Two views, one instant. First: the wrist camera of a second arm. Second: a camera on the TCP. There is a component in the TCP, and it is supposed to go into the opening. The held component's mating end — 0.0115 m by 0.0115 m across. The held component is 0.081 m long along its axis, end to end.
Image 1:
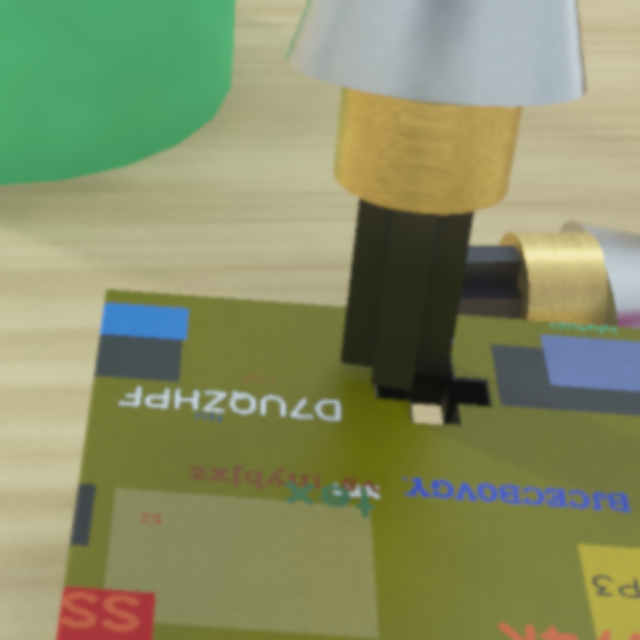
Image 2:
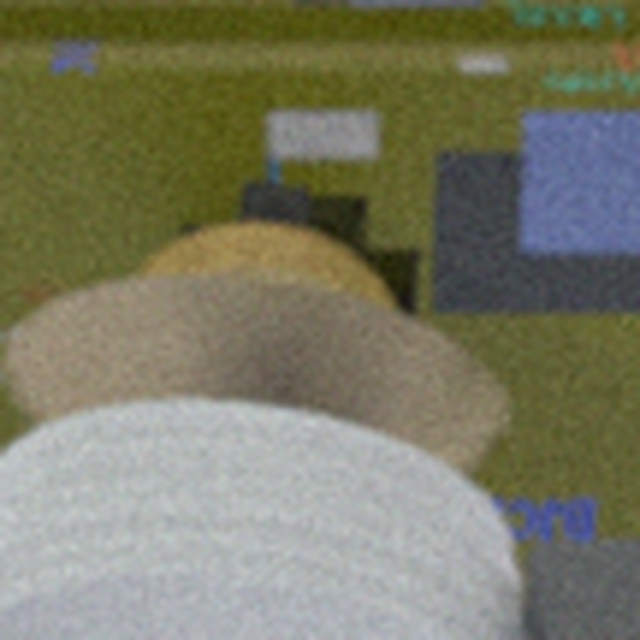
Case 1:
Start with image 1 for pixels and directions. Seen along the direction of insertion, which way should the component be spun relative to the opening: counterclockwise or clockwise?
It should be spun counterclockwise.
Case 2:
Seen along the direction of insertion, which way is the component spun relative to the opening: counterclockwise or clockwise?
It's spun clockwise.
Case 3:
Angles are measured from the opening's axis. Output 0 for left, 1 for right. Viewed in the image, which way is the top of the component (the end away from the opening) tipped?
0
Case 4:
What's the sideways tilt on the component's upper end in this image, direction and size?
Left, 1.7°
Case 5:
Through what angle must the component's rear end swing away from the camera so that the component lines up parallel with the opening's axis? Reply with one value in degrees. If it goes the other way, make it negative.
-3.1
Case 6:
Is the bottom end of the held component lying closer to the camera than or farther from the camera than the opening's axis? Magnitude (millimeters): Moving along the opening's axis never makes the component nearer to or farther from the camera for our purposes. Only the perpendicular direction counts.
Farther, 1.2 mm
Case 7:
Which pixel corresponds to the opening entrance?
(432, 388)
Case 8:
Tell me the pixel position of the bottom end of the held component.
(395, 360)
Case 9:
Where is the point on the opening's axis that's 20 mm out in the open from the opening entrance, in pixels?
(463, 227)
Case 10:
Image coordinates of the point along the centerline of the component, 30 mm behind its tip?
(431, 96)
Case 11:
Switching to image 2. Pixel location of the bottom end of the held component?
(264, 266)
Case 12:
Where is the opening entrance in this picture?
(326, 284)
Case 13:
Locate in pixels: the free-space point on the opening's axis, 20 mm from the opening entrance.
(335, 378)
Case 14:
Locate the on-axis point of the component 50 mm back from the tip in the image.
(251, 488)
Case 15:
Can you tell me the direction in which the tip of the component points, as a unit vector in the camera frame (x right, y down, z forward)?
[0.02, -0.19, 0.98]
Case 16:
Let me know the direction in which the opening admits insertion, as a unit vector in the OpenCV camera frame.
[0.00, -0.25, 0.97]
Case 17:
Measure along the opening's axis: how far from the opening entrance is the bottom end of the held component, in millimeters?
2.0 mm
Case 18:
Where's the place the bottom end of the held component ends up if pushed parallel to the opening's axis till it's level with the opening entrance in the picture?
(264, 257)
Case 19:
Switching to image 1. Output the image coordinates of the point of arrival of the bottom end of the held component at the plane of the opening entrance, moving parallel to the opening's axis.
(392, 375)
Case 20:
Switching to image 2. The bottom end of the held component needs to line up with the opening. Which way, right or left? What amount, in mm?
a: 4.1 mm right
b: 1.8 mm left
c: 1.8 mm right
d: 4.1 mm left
a
